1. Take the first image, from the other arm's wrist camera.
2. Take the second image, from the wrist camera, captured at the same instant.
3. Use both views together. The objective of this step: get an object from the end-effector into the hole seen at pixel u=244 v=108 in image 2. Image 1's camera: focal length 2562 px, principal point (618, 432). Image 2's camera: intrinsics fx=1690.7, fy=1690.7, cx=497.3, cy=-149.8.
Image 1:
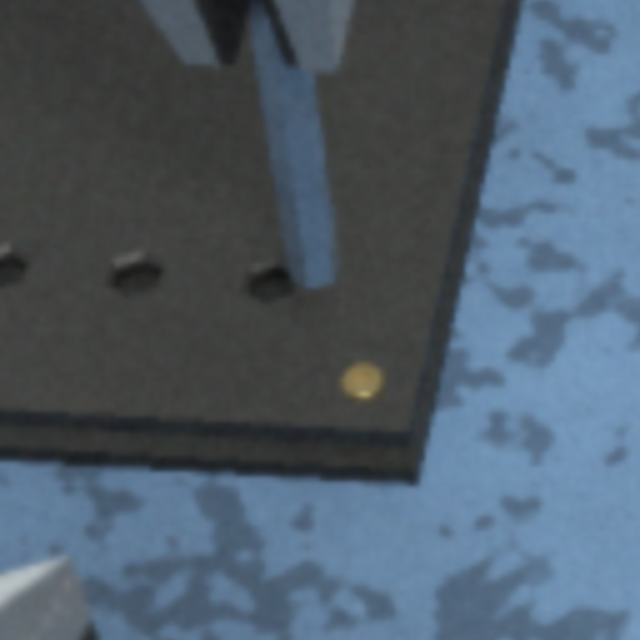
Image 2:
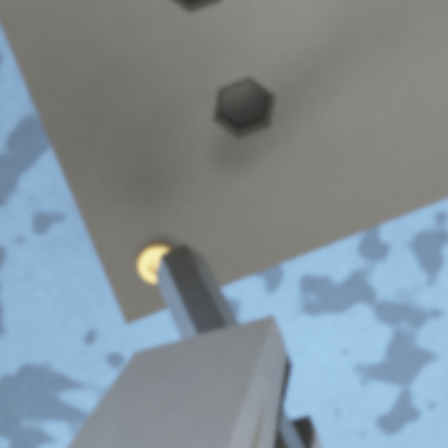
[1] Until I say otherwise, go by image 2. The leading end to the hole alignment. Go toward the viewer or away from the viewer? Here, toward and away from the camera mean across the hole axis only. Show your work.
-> Image 2: leading end at (179, 267), hole at (244, 108)
Image 1: leading end at (315, 275), hole at (271, 280)
Let g be the gap along the axis, d the offset away from image 2's camera, and s the offset to the right in image 2
s ≈ -7.9 mm
In image 2 it looks 13.9 mm out along the axis: 0.34 g + 0.94 d + 0.06 s = 13.9
In image 1 it looks -0.5 mm out along the axis: 0.7 g - 0.42 d + 0.58 s = -0.5
Solving: g = 12.3 mm, d = 10.8 mm
So: Toward

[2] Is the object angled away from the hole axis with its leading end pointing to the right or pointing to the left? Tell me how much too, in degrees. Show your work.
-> Leading end at (179, 267)
10 mm back along its center line: (198, 306)
If it were straight, that would be at (181, 314)
The difference has a component of 17.5 px to the right
At about 11.2 px/mm, that's 17.5 / 11.2 = 1.6 mm
Its back end leans asin(1.6 / 10) = 9° that way, so its leading end points to the left
So: Left, 9 deg
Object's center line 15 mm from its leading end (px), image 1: (296, 148)
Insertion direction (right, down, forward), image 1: [0.06, 0.64, 0.77]
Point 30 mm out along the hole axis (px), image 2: (263, 225)
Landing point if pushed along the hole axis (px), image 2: (177, 216)
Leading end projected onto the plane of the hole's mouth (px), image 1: (333, 358)
